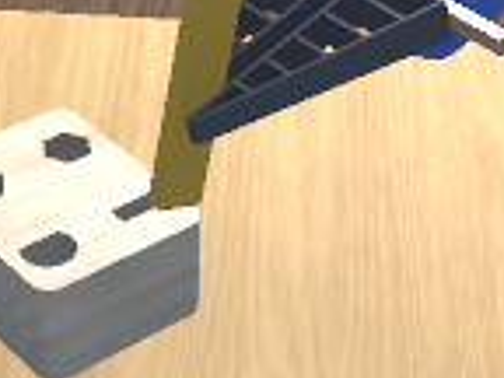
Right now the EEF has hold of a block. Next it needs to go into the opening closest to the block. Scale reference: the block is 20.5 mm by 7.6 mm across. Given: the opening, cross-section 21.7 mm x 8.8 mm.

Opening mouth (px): (139, 206)
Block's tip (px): (174, 204)
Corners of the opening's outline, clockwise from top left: (109, 211), (155, 190), (169, 201), (123, 222)
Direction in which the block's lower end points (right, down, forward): [-0.21, 0.86, 0.46]
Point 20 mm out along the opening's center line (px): (138, 163)
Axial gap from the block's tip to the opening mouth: 5.7 mm
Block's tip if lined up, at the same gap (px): (139, 194)
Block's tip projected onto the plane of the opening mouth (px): (174, 216)
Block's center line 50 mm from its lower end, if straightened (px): (174, 92)
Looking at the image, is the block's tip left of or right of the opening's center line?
Right
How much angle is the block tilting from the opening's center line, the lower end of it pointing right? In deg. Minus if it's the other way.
-10
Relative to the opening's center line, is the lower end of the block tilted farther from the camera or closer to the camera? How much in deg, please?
Closer, 15 degrees
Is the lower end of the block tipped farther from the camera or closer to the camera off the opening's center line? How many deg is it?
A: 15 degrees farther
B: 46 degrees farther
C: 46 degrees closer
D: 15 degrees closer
D
